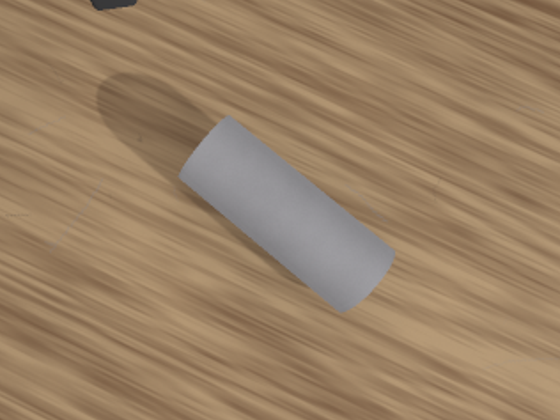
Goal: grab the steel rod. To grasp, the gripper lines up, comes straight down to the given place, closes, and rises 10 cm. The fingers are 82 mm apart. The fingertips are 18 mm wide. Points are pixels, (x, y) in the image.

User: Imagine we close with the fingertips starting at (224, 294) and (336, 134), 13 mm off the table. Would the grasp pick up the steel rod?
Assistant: Yes
